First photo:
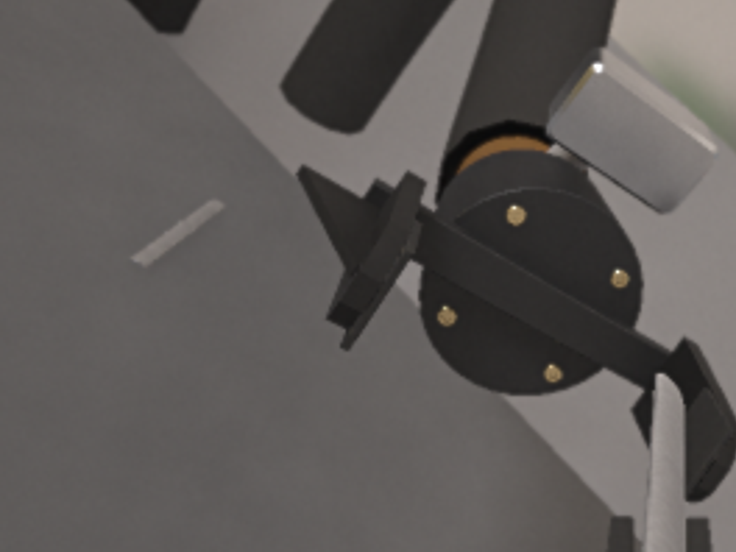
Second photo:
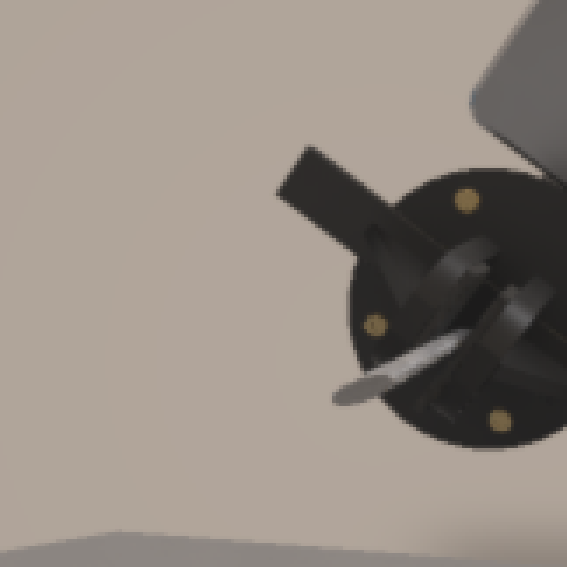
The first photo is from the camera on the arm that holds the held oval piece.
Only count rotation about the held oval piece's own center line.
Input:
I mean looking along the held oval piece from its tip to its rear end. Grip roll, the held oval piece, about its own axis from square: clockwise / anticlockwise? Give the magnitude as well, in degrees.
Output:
Clockwise, 32°
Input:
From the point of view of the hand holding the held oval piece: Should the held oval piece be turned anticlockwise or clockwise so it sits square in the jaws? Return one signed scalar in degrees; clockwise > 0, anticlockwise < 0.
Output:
+32
